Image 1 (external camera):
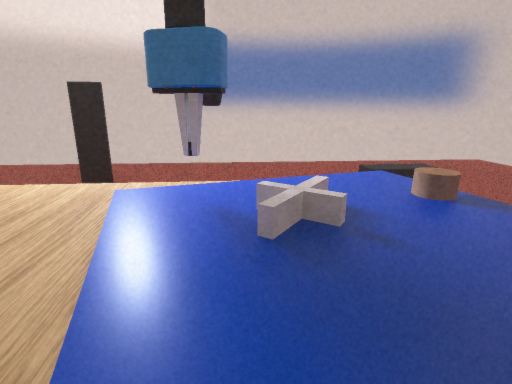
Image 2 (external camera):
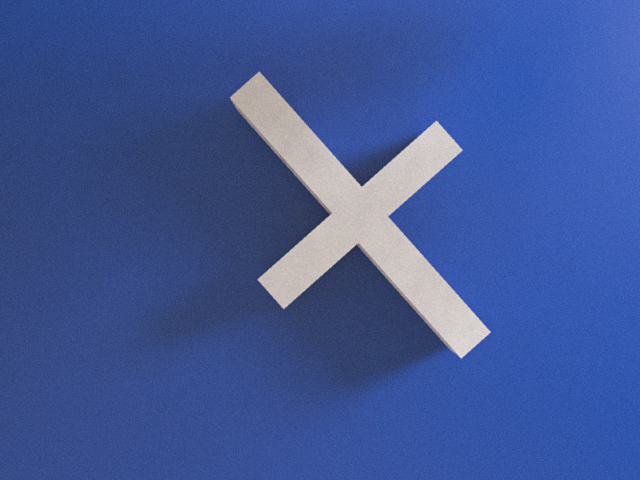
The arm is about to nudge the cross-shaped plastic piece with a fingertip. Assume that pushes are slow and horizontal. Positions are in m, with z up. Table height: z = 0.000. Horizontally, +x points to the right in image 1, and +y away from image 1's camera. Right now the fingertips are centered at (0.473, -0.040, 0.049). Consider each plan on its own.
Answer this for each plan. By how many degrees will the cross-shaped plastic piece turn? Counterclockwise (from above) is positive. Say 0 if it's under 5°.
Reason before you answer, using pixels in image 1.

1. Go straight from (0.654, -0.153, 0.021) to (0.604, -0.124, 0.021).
Center of mass: (298, 201)
Path: (365, 205) to (305, 196)
The line of the push goes through the center of mass.
That leaves almost no lever to turn it.
Answer: 0

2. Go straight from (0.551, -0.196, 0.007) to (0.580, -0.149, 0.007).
Center of mass: (298, 201)
Path: (251, 239) to (283, 218)
The line of the push goes through the center of mass.
That leaves almost no lever to turn it.
Answer: 0
